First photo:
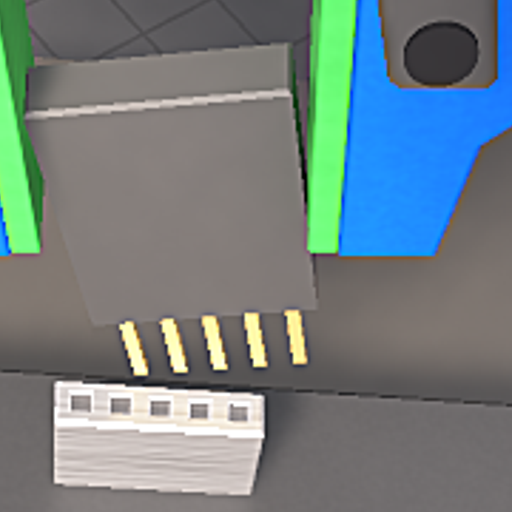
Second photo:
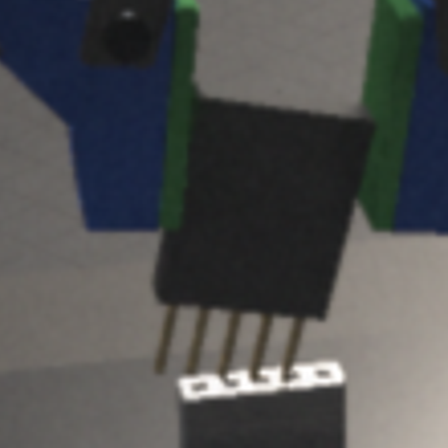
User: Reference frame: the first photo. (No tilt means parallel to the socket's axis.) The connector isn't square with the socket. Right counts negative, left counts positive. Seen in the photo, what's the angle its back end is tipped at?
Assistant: 13°

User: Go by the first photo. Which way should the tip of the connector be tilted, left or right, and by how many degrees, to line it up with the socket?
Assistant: Left, 13 degrees

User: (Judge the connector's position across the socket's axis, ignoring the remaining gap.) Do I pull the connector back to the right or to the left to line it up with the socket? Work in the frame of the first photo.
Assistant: left

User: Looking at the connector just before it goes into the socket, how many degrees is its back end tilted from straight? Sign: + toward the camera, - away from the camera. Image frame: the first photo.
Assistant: +2°

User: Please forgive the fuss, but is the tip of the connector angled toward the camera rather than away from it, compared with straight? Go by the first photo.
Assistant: No

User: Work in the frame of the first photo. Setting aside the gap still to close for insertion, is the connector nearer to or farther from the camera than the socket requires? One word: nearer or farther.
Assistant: farther

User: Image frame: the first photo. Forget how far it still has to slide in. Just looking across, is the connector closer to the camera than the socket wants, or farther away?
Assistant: farther away
